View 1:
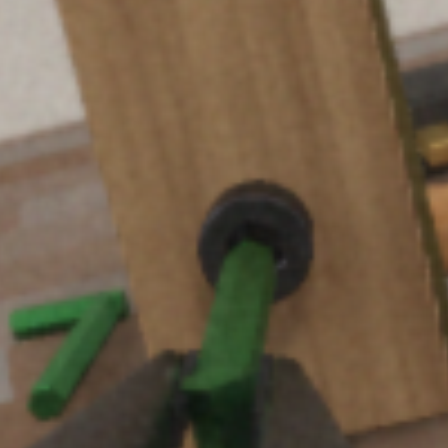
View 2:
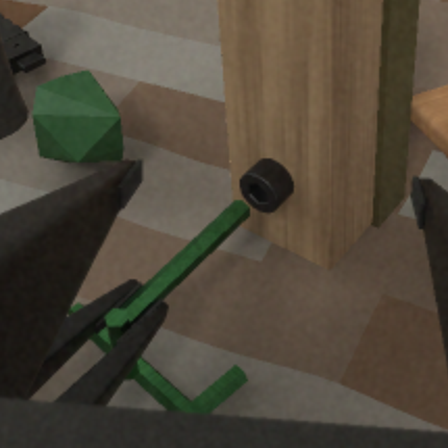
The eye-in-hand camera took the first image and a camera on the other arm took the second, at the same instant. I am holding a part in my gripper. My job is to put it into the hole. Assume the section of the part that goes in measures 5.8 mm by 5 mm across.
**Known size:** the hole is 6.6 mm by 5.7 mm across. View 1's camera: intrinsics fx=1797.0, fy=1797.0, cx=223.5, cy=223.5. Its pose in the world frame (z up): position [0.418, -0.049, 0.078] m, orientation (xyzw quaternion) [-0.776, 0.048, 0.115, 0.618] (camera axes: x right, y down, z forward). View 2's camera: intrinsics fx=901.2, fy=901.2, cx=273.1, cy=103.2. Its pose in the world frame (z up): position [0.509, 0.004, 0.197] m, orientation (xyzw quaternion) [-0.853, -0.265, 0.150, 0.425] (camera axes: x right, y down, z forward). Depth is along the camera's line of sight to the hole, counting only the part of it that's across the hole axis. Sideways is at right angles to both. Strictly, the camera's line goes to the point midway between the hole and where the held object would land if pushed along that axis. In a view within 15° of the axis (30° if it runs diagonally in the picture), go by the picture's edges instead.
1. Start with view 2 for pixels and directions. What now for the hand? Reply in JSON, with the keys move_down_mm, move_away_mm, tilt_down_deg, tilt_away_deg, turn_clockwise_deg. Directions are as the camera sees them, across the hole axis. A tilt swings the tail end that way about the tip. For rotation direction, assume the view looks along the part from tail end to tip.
{"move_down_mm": 0.2, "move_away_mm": 0.2, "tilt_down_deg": 0, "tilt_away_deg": 0, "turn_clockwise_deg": 0}

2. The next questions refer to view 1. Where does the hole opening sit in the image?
[255, 251]

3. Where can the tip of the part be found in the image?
[251, 264]

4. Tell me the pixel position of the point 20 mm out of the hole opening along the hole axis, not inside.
[244, 300]

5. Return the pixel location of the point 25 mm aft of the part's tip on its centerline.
[236, 331]

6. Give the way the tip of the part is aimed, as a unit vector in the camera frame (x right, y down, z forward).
[0.07, -0.23, 0.97]

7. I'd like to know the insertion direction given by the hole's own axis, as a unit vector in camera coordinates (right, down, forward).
[0.07, -0.23, 0.97]

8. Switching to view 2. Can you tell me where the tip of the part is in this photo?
[243, 207]

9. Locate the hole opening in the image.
[257, 194]

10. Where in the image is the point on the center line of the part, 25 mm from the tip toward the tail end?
[182, 265]

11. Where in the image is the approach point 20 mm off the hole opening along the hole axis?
[211, 238]

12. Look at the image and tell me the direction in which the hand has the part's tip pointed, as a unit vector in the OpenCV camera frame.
[0.58, -0.50, 0.64]

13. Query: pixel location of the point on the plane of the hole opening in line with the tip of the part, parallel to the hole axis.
[257, 193]

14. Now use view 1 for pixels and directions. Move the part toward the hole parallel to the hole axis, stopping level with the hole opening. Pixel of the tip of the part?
[254, 249]

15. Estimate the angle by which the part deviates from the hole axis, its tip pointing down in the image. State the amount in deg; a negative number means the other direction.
0
